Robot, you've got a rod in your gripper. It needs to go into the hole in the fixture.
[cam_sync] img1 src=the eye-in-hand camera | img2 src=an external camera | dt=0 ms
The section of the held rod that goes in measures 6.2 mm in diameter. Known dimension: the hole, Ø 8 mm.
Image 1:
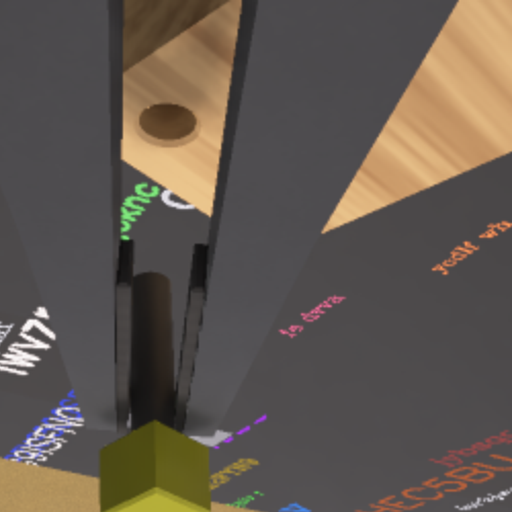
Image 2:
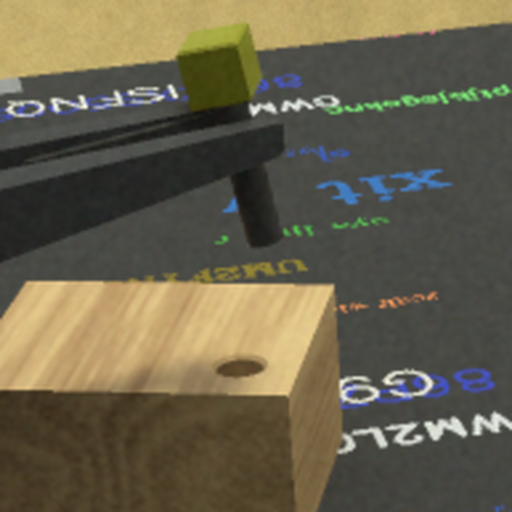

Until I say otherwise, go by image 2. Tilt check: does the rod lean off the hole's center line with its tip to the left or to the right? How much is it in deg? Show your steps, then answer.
Tip at (265, 239)
30 mm back along its center line: (220, 70)
If it were straight, that would be at (254, 65)
The difference has a component of 33.8 px to the left
At about 6.25 px/mm, that's 33.8 / 6.25 = 5.4 mm
Its tail end leans asin(5.4 / 30) = 10° that way, so its tip points to the right
So: right, 10°

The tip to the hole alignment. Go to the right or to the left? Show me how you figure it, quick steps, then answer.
Tip at (265, 239), hole at (239, 365)
Gap along the axis ≈ 21.0 mm
Pushed straight in, it lands at (273, 357)
Its miss has a component of 33.8 px to the right
Scale that way ≈ 6.03 px/mm
Offset = 33.8 / 6.03 = 5.6 mm
So: left

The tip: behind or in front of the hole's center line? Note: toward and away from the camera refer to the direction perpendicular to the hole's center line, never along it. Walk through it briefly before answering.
Image 2: tip at (265, 239), hole at (239, 365)
Image 1: tip at (149, 286), hole at (167, 126)
Let g be the gap along the axis, d the offset away from image 2's camera, and s the offset to the right in image 2
s ≈ 5.6 mm
In image 2 it looks 20.2 mm out along the axis: 0.92 g + 0.4 d = 20.2
In image 1 it looks -0.8 mm across the axis (right is positive): 0.86 d - 0.51 s = -0.8
Solving: g = 20.9 mm, d = 2.4 mm
So: behind

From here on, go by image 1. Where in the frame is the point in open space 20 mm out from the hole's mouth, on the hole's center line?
(157, 257)

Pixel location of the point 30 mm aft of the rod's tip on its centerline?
(154, 475)

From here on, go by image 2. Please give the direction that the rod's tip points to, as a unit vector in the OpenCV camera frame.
[0.25, 0.91, 0.33]

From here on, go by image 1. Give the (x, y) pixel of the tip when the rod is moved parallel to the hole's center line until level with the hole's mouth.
(159, 153)
